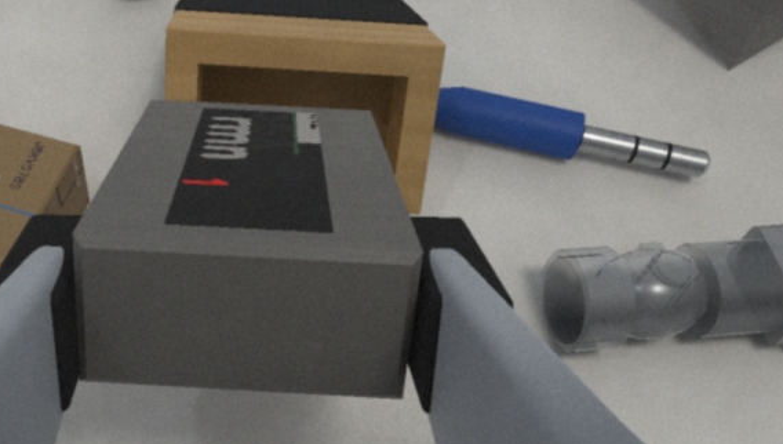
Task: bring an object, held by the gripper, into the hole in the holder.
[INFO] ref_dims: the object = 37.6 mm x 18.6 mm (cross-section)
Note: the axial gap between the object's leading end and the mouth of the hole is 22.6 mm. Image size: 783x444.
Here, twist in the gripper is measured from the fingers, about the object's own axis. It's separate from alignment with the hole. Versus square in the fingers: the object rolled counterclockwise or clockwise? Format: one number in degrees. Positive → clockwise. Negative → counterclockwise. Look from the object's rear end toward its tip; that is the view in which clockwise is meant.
2
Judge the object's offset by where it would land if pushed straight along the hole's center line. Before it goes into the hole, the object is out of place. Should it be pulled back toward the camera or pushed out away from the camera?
Pushed out
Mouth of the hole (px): x=298, y=125
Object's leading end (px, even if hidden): x=258, y=155
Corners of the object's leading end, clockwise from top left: x=158, y=104, x=362, y=115, x=353, y=204, x=158, y=193
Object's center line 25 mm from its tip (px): x=253, y=205
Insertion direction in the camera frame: [0.01, -0.41, 0.91]
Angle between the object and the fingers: 2 deg
